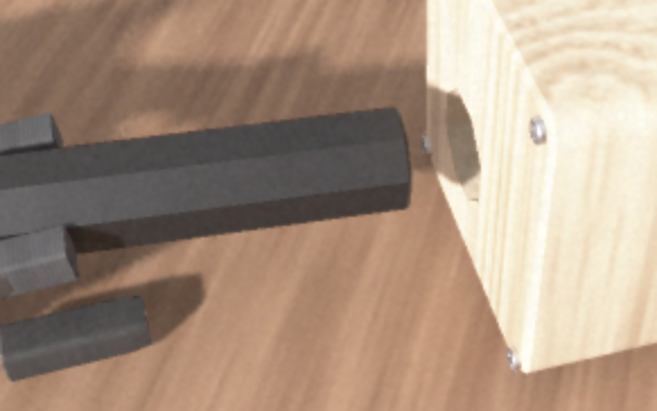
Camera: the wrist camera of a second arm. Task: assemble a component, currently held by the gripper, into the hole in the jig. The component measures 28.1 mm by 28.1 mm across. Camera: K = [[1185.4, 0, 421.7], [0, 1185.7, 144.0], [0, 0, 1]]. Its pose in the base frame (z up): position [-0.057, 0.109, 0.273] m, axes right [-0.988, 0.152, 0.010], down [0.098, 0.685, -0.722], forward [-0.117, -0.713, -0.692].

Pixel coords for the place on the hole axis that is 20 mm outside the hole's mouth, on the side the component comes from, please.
(395, 158)

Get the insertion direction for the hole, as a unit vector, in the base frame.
[-0.99, -0.12, 0.00]

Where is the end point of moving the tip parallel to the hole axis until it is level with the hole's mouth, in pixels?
(466, 144)

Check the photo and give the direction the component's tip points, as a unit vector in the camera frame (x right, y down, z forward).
[0.98, -0.12, 0.18]

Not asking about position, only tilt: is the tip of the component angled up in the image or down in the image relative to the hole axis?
down

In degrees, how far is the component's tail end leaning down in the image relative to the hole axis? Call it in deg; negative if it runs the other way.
-3

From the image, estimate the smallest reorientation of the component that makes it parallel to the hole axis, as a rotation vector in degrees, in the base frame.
[0, 1, 3]

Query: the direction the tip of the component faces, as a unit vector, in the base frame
[-1.00, -0.07, -0.02]

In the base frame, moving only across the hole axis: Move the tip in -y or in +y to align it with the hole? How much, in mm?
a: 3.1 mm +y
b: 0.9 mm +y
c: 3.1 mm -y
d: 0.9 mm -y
c

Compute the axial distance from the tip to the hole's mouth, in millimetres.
18.8

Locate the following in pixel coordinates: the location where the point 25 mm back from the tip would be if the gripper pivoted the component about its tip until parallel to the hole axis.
(314, 173)

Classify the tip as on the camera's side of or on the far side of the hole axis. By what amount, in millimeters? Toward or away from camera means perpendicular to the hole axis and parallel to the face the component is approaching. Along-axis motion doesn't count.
Can't tell exactly from this view: probably between 9.0 mm to the camera's side and 3.0 mm to the far side. A closer look or another angle would help.

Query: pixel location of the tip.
(402, 156)
